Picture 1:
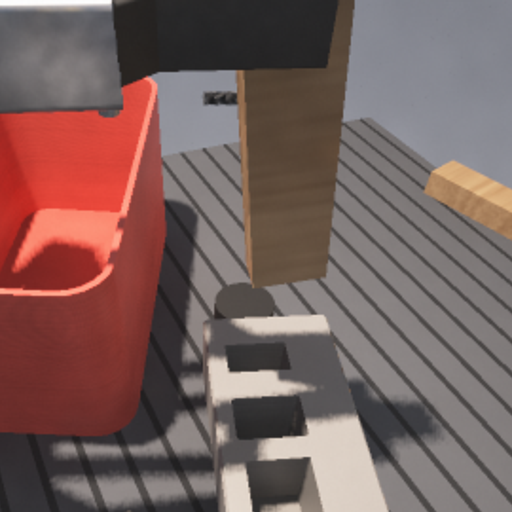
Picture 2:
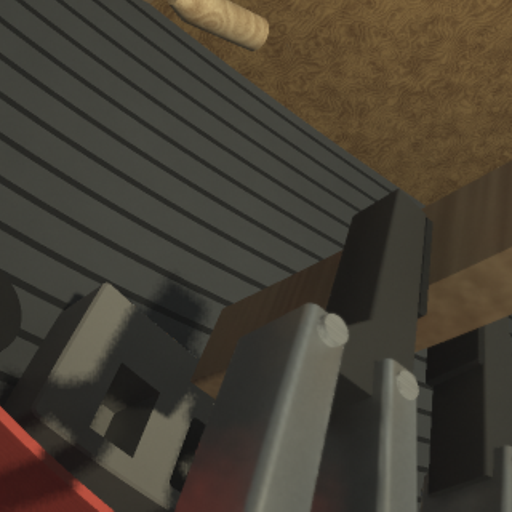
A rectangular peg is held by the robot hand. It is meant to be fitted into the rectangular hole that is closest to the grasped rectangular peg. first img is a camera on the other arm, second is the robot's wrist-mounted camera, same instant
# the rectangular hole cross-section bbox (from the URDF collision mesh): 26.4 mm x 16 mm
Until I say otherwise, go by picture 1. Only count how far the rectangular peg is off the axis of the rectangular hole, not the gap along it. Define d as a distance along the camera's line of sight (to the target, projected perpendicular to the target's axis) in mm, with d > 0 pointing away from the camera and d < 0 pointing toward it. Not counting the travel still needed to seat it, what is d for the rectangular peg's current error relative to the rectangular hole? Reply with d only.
-1.0
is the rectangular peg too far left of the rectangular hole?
no
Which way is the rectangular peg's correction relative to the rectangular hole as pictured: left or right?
Left
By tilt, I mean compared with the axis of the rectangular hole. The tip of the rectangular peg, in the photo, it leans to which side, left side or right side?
right
